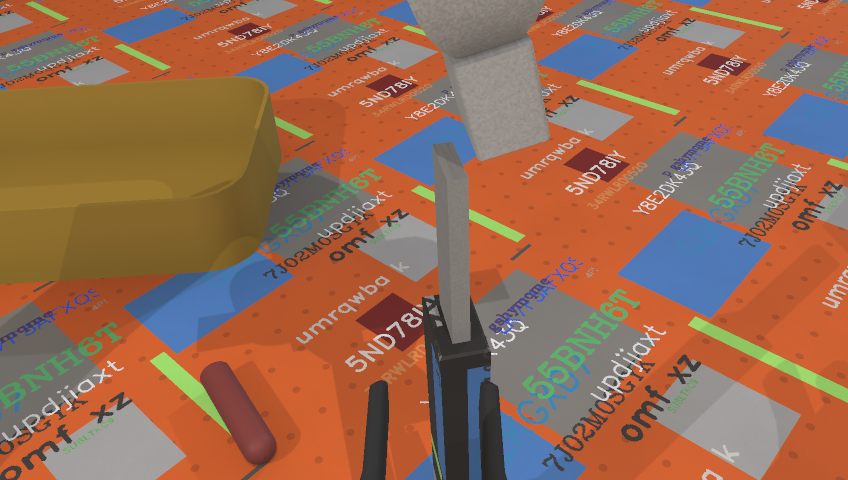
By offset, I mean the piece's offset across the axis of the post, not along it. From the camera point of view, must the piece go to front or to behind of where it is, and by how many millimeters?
To front, 6 mm
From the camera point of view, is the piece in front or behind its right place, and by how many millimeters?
Behind, 6 mm
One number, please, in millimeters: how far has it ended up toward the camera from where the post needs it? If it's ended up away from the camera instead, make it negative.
-6 mm
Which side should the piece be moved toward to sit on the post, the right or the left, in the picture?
left
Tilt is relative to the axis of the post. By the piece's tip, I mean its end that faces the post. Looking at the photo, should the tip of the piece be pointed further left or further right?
It should be pointed further left.
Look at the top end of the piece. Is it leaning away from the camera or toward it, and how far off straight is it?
Toward the camera, 3 degrees
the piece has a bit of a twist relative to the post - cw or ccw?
cw
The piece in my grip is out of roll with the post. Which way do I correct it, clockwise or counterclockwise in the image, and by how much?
Counterclockwise, by 3°.
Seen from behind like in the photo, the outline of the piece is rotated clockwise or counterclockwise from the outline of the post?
clockwise
